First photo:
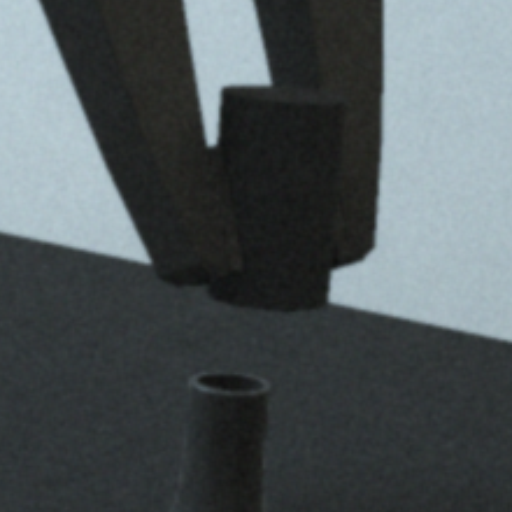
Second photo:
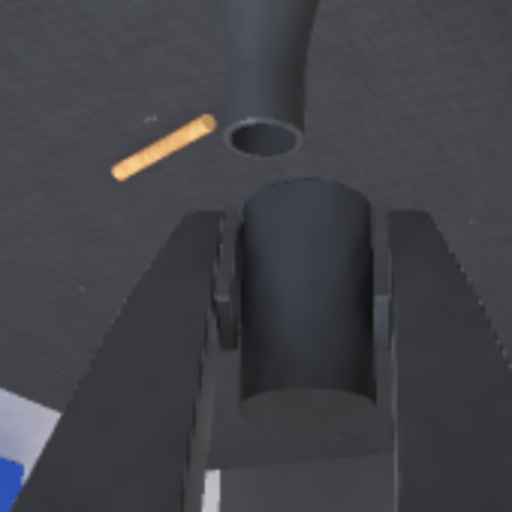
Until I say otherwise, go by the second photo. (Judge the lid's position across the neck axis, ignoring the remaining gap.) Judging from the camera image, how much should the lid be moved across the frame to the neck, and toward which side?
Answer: 6.7 mm toward the left
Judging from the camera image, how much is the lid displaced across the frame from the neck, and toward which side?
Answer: 6.7 mm toward the right
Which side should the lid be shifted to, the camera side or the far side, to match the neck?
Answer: The far side, 1.9 mm.
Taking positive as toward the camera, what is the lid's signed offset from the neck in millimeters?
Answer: +1.9 mm
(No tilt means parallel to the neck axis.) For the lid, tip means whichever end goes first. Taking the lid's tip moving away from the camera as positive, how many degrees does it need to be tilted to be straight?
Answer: -2°
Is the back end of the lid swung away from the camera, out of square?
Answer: No
